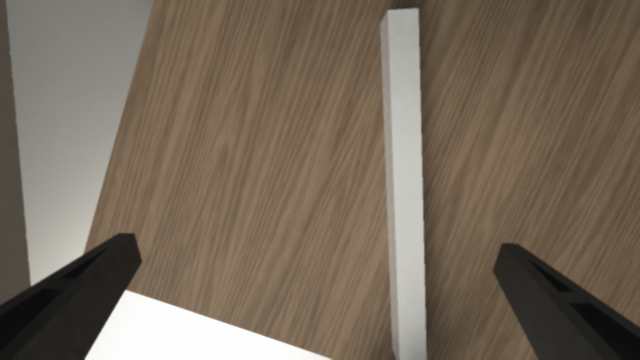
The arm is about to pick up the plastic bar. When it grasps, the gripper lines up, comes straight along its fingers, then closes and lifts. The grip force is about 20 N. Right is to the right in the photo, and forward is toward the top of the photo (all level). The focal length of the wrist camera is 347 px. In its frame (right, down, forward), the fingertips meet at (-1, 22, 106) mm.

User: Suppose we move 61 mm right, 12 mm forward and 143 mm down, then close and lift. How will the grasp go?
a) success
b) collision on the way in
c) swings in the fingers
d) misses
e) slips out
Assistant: a

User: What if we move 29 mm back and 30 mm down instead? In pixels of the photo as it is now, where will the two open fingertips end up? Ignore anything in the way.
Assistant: (183, 293) and (453, 300)

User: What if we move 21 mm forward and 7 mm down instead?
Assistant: (145, 177) and (490, 186)
